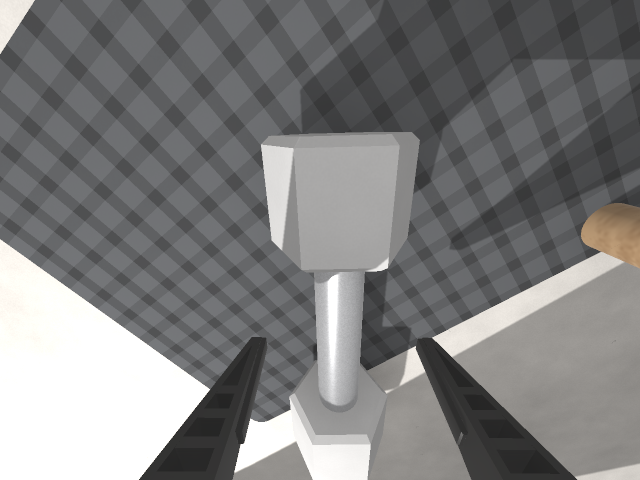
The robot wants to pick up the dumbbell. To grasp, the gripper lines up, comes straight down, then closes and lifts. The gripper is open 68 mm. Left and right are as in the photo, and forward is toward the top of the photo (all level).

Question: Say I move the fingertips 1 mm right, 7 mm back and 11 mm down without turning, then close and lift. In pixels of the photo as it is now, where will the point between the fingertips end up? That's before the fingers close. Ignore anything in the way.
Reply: (340, 335)

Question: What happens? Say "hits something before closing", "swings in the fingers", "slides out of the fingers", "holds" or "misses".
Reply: slides out of the fingers

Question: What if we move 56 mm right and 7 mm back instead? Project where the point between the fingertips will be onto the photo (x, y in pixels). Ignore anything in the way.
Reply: (460, 354)

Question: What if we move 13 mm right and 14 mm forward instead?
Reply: (372, 319)

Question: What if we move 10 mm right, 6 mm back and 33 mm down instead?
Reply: (353, 307)

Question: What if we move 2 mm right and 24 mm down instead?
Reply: (342, 308)

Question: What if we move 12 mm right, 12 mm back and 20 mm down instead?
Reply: (359, 330)

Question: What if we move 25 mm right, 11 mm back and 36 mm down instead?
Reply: (378, 309)
